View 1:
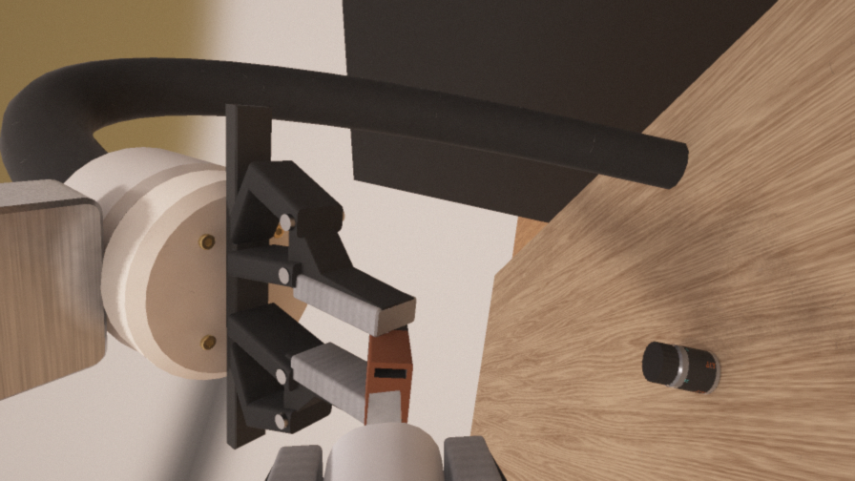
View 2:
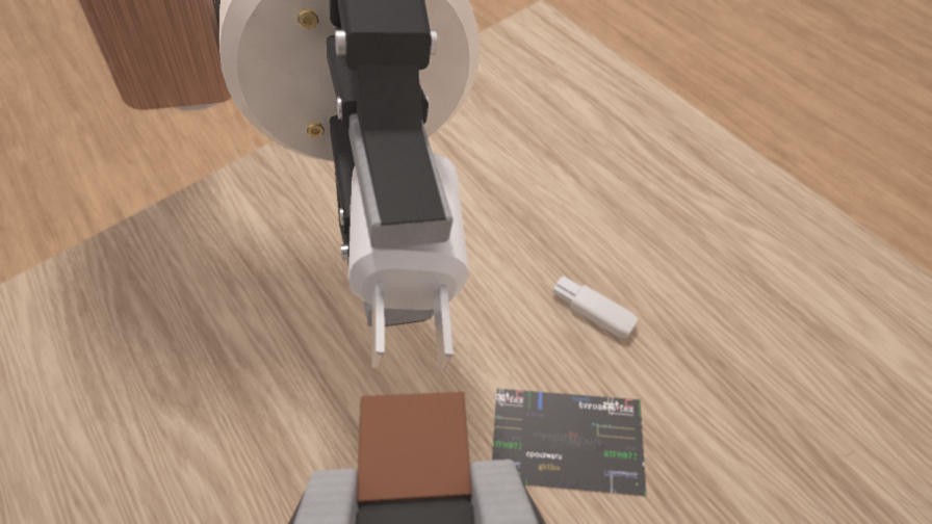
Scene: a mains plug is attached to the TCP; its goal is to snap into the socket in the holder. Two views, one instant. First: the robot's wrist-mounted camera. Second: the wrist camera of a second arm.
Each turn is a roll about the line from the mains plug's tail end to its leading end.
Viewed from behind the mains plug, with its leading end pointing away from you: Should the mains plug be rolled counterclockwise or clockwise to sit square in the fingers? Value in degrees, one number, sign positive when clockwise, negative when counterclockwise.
+5

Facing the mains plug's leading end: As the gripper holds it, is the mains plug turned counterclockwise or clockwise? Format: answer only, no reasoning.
Clockwise

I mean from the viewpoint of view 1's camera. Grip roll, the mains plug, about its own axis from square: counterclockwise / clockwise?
Counterclockwise
